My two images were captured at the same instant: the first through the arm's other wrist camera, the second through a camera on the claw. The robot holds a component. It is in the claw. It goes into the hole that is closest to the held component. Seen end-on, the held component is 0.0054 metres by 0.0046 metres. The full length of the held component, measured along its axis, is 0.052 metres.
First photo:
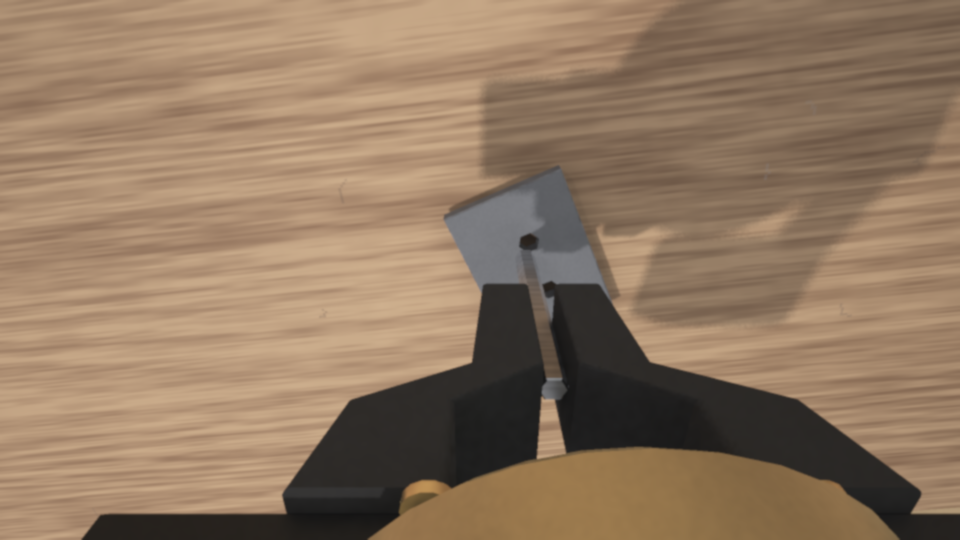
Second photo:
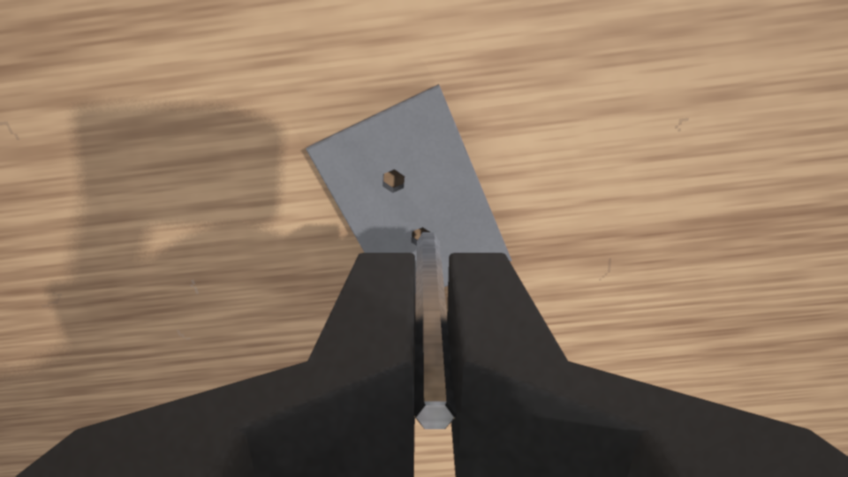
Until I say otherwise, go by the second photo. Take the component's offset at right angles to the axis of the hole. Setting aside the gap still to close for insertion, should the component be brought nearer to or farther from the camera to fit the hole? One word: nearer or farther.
farther
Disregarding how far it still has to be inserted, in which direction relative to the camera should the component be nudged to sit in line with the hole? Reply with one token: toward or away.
away
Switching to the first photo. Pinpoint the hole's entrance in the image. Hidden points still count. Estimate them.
(529, 242)
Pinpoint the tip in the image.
(524, 257)
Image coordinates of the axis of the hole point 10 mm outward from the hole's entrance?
(532, 258)
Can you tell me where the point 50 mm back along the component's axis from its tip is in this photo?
(551, 382)
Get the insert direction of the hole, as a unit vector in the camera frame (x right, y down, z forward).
[0.00, -0.44, 0.90]
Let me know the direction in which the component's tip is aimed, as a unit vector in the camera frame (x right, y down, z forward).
[0.00, -0.44, 0.90]
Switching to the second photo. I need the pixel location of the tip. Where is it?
(428, 240)
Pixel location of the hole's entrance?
(421, 237)
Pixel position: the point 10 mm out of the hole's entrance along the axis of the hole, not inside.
(421, 255)
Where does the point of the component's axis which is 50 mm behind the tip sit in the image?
(434, 405)
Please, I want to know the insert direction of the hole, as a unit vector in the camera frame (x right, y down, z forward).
[0.00, -0.40, 0.92]
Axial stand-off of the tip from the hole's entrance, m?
0.0056 m
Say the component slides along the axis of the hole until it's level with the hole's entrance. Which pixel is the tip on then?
(427, 231)
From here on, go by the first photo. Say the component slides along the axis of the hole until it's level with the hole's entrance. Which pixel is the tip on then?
(523, 248)
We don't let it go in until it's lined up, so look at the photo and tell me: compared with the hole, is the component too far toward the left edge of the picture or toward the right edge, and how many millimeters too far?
Toward the left edge, 1.9 mm
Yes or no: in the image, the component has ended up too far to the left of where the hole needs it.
Yes
